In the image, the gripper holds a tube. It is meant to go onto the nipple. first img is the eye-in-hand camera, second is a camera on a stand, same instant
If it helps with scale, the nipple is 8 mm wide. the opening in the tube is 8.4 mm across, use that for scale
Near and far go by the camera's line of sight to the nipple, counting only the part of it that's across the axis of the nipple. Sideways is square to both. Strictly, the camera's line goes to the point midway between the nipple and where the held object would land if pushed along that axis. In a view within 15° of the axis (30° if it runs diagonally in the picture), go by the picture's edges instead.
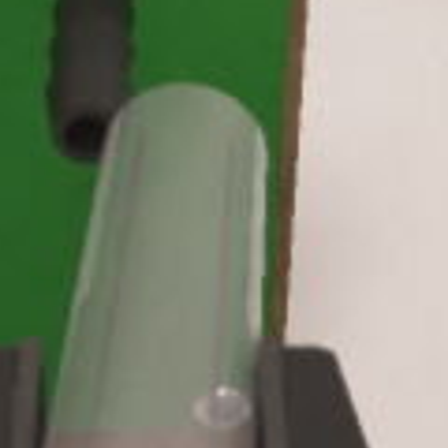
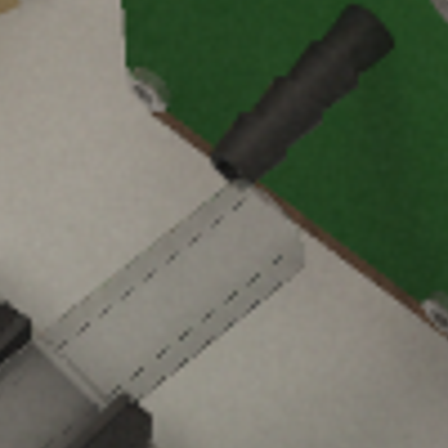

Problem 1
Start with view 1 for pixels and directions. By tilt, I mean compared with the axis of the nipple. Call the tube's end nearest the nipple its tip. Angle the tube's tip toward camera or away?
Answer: toward
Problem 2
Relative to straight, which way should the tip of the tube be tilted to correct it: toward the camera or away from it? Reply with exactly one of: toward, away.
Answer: toward
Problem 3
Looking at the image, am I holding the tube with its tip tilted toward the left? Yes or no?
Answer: No
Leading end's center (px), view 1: (185, 153)
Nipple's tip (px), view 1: (87, 135)
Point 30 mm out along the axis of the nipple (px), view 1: (74, 377)
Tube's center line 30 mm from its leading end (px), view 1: (160, 368)
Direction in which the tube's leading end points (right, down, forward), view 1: [0.08, -0.52, 0.85]
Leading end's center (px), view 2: (267, 224)
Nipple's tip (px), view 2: (228, 170)
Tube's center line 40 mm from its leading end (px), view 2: (28, 416)
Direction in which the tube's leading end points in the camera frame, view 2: [0.68, -0.58, 0.44]
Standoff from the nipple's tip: 2.6 mm
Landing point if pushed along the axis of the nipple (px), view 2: (281, 210)
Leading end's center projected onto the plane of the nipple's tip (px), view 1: (185, 135)
